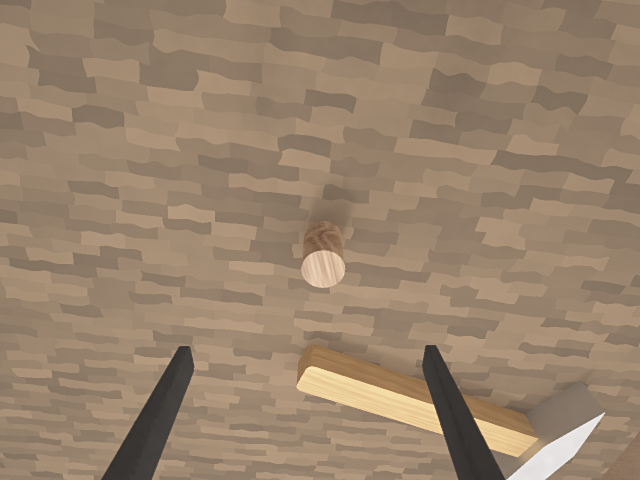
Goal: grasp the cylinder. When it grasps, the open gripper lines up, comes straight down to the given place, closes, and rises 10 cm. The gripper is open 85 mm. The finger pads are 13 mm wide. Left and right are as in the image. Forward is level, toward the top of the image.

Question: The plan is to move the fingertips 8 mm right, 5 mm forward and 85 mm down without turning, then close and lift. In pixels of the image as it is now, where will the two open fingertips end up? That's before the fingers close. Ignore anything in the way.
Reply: (250, 238) and (401, 238)

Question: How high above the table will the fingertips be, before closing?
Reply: 13 mm

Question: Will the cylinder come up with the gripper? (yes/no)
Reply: yes

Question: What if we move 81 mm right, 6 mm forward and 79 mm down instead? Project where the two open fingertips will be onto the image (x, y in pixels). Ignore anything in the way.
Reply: (382, 240) and (536, 240)

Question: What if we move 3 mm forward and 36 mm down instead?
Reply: (215, 293) and (404, 293)
